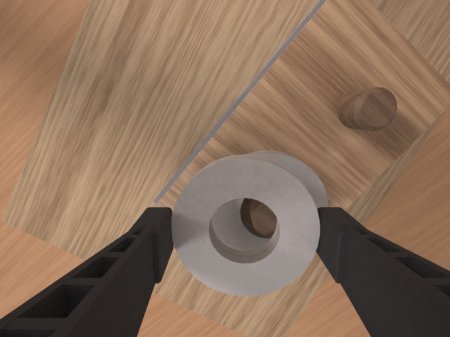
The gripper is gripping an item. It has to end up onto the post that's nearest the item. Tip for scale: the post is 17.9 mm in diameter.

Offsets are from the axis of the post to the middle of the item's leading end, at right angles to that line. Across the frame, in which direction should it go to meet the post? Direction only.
right
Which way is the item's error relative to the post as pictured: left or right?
Left
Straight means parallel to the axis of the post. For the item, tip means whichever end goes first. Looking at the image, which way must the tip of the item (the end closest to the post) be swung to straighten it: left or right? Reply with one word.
left
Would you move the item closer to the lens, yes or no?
No
